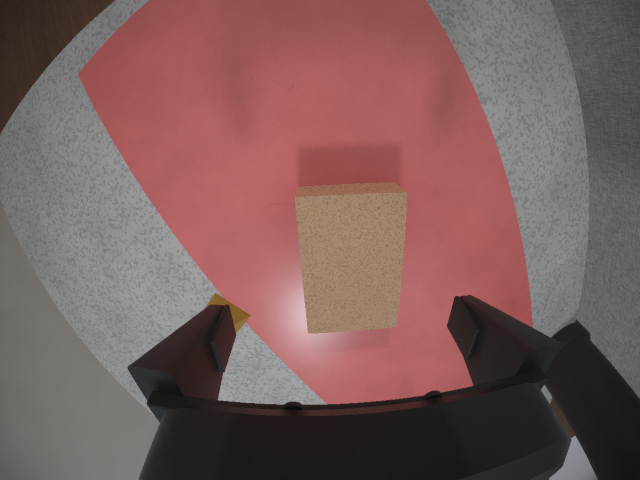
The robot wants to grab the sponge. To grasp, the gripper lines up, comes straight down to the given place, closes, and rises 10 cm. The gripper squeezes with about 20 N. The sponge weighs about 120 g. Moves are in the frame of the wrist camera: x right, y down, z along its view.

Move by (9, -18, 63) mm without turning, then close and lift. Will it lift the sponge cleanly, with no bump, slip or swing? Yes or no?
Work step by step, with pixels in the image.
Open fingertips: (275, 264) and (422, 260)
Their height above the table: 15 mm
Way in: clear.
The fingers overlap it by 11 mm from their tips.
Width at the pads: 61 mm
Once gripped, the pads press on it head-on.
Weight: about 120 g
Center of mass: (350, 261), 0 mm horizontally from the middle of where it's gripped
The pads can hold that.
Answer: Yes

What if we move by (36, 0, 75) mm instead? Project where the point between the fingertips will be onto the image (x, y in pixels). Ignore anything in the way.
(387, 288)

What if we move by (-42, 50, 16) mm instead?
(259, 399)
